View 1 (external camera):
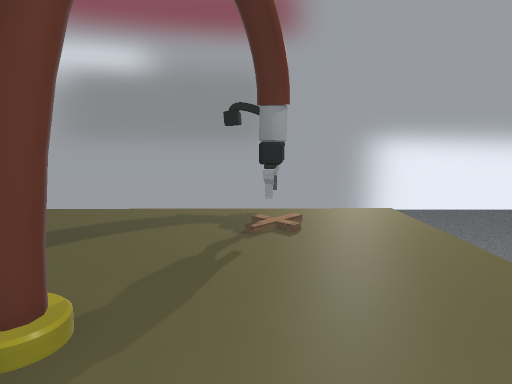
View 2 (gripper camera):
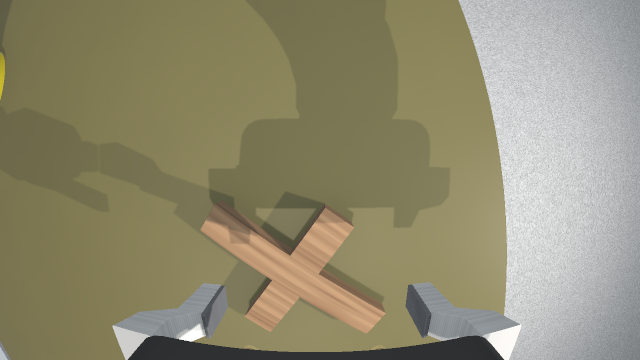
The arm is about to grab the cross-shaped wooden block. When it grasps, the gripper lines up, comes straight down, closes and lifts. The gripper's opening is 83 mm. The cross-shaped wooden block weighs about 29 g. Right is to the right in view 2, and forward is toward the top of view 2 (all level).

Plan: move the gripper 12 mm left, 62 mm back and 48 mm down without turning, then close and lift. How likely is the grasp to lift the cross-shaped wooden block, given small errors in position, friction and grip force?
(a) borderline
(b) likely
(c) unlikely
c

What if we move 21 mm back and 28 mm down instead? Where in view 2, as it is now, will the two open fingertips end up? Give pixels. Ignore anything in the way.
[245, 302] and [388, 302]
